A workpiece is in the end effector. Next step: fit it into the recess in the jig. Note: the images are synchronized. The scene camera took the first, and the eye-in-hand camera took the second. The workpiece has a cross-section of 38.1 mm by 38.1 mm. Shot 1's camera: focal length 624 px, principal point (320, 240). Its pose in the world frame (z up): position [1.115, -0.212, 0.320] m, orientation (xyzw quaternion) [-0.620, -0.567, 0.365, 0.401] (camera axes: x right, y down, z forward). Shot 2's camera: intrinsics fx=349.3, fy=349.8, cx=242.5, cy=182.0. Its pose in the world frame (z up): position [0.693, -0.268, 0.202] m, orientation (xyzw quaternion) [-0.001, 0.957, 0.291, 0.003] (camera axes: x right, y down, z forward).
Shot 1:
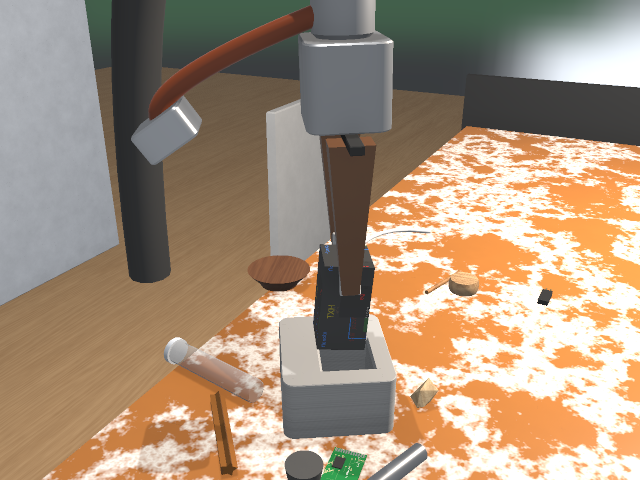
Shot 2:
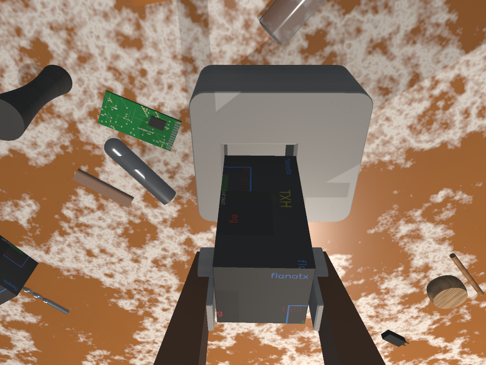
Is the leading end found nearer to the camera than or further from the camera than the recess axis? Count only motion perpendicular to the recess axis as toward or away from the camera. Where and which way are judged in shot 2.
Nearer
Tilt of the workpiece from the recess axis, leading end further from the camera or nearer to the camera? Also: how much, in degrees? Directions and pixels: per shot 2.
4° nearer
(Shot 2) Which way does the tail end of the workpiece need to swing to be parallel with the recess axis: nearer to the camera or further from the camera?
Nearer
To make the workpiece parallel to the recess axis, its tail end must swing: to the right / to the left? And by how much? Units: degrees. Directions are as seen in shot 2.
1° right
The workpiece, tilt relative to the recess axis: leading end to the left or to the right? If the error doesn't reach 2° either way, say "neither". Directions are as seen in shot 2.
neither
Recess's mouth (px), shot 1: (345, 353)
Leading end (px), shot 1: (337, 336)
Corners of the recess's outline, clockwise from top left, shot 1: (318, 341), (365, 338), (374, 367), (322, 370)
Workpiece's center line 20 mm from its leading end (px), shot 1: (340, 315)
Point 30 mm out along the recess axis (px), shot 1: (345, 322)
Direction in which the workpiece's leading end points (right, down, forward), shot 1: [-0.08, 0.90, 0.42]
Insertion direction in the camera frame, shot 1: [0.00, 0.91, 0.41]
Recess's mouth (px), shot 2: (258, 176)
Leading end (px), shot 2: (259, 183)
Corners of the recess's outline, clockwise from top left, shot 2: (223, 146), (294, 146), (289, 202), (225, 202)
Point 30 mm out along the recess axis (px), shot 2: (259, 205)
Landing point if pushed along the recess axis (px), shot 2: (258, 167)
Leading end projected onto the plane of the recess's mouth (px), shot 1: (337, 354)
